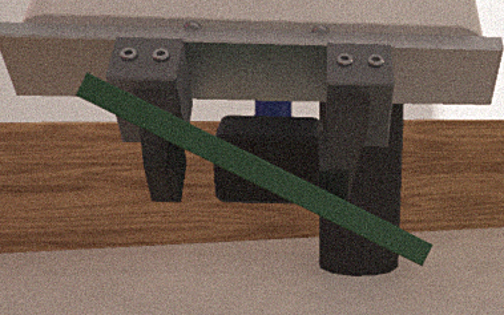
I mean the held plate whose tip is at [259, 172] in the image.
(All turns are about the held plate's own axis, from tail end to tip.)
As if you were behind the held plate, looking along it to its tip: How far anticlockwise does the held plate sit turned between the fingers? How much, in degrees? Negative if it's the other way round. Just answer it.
26

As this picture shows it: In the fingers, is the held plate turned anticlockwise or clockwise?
clockwise
